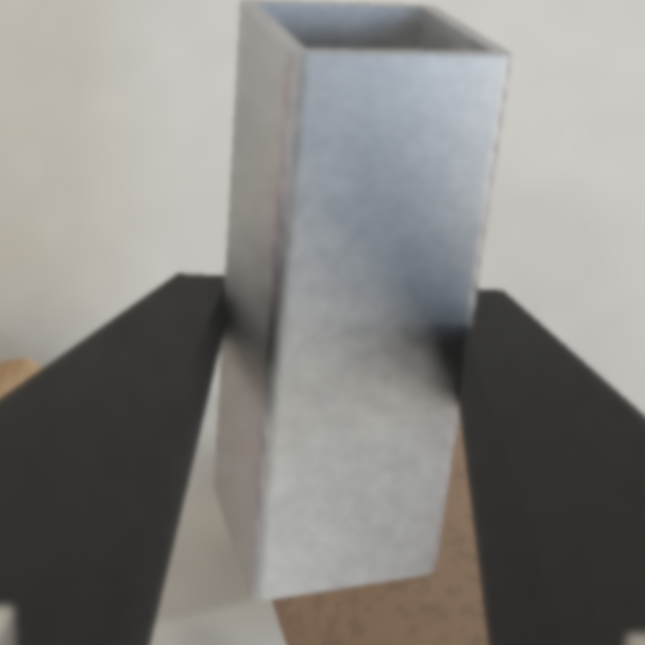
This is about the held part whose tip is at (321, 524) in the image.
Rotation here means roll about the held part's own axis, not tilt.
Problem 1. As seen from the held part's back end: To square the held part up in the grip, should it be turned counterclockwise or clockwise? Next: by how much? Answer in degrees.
clockwise, 19°
